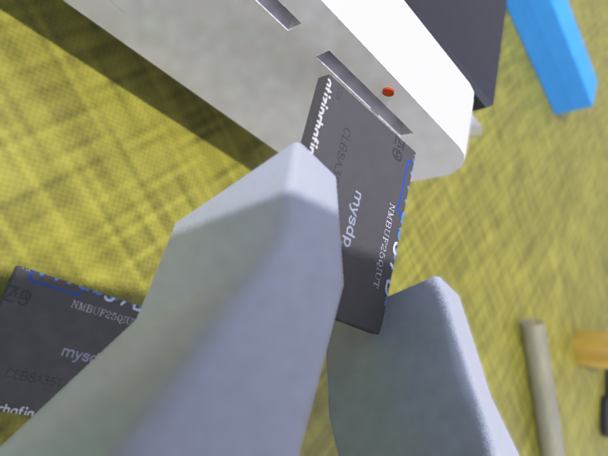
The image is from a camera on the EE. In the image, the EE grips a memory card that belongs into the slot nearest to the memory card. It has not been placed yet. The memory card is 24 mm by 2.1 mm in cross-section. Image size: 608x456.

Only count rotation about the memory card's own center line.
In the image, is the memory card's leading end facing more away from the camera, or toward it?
away
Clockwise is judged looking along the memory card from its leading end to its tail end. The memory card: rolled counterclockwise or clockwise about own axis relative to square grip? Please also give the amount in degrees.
counterclockwise, 3 deg
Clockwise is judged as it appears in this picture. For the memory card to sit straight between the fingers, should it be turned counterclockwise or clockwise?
counterclockwise
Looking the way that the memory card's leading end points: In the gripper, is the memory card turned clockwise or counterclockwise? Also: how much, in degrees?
clockwise, 3 deg
